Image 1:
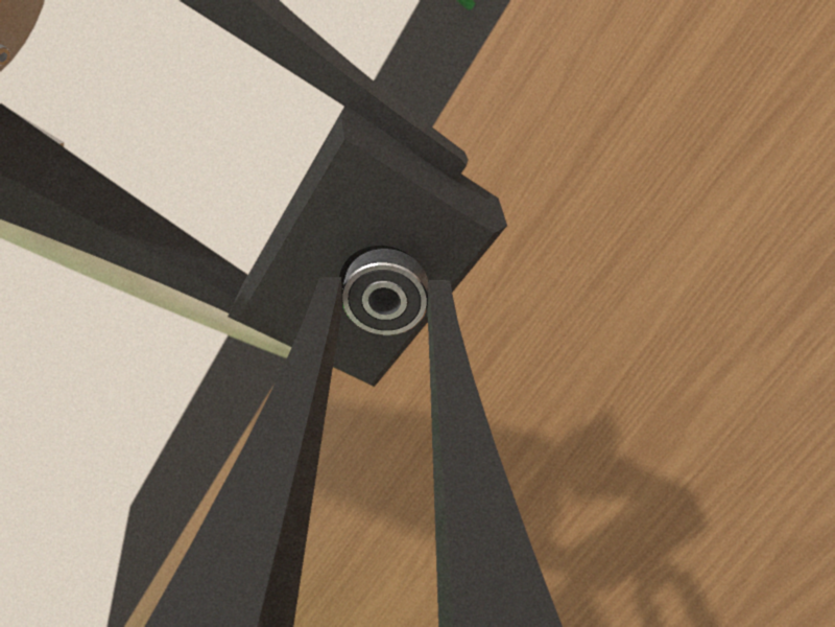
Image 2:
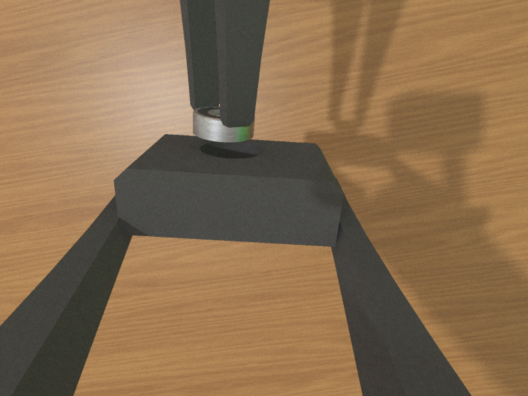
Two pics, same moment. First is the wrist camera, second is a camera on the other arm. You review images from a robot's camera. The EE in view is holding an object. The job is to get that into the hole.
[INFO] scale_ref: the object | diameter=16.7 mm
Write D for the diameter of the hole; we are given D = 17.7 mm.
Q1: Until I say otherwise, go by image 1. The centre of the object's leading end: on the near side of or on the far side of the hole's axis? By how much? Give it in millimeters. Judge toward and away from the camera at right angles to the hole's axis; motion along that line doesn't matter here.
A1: Near side, 2.2 mm
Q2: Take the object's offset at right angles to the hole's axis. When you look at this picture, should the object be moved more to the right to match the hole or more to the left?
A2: left
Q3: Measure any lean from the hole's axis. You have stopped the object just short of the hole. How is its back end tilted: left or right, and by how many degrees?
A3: Left, 2°
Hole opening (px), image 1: [381, 283]
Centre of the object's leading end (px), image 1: [386, 285]
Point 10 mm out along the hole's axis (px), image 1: [379, 309]
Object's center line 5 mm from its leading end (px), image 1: [384, 299]
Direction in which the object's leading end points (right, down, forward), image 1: [0.03, -0.57, 0.82]
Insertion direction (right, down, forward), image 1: [-0.01, -0.57, 0.82]
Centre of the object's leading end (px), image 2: [223, 133]
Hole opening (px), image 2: [231, 149]
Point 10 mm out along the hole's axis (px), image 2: [232, 113]
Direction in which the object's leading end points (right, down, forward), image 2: [-0.09, 0.90, 0.43]
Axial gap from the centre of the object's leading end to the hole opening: 4.4 mm
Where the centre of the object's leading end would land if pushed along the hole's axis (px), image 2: [223, 148]
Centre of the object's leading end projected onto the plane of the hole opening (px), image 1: [387, 274]
